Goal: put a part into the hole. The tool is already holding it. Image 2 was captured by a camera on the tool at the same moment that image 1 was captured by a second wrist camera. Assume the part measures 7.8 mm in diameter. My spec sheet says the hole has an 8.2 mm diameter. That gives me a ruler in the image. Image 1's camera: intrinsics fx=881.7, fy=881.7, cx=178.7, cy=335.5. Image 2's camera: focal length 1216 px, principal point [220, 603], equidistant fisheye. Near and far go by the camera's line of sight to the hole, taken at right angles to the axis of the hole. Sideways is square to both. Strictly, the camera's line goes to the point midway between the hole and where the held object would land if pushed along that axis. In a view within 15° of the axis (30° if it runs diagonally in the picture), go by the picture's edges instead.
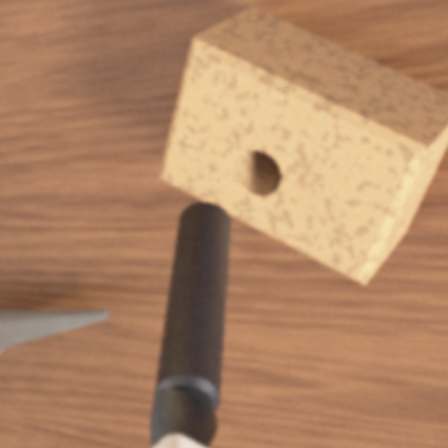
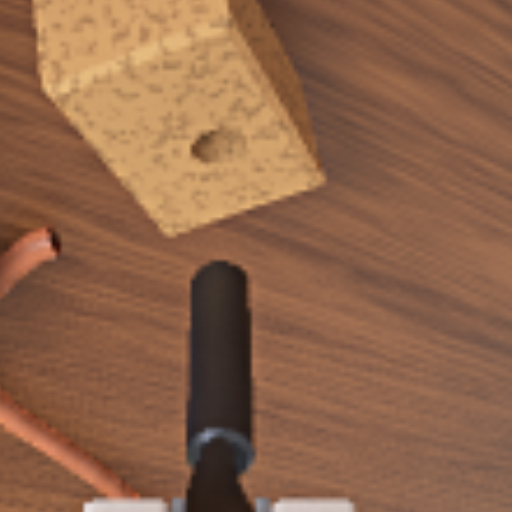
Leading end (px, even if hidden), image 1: [205, 220]
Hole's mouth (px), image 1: [259, 173]
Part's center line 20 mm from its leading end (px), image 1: [196, 309]
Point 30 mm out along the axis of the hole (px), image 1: [169, 248]
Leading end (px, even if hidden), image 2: [220, 282]
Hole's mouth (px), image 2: [219, 146]
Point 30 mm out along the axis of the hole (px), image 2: [252, 319]
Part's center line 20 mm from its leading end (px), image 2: [220, 370]
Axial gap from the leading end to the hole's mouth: 23.8 mm
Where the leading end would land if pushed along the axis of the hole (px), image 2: [195, 146]
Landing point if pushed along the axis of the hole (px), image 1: [273, 163]
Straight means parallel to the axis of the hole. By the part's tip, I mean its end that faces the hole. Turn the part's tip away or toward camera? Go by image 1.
toward
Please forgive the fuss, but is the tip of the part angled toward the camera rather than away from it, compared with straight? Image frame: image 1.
No
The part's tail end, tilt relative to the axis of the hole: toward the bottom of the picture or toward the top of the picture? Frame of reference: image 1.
Down
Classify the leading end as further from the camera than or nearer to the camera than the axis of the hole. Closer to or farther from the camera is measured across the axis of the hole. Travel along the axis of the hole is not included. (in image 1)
Nearer
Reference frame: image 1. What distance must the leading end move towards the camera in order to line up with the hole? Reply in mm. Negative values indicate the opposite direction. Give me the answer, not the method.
-3.5
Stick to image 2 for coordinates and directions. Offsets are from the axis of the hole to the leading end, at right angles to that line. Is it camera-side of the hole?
Yes.
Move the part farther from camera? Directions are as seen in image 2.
Yes
